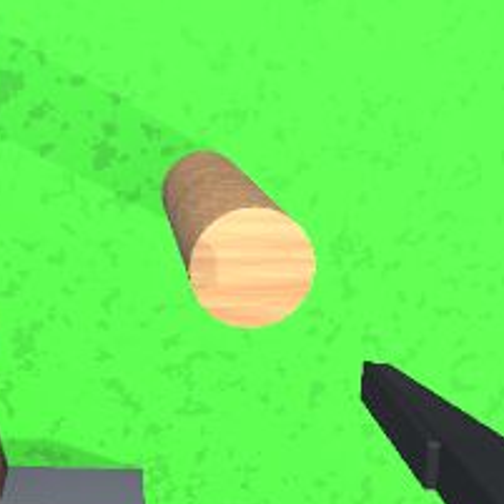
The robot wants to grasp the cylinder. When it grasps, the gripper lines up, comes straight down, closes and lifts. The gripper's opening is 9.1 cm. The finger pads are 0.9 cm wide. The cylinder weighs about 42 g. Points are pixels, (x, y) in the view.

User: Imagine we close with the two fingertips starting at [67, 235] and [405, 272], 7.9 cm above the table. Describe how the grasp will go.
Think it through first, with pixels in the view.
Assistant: Way in: clear.
The fingers overlap it by 1.6 cm from their tips.
Width at the pads: 3.0 cm
Once gripped, the pads press on it head-on.
Weight: about 42 g
Center of mass: [223, 223], 0.1 cm horizontally from the middle of where it's gripped
The pads can hold that.
Answer: It's held firmly, and lifts cleanly.
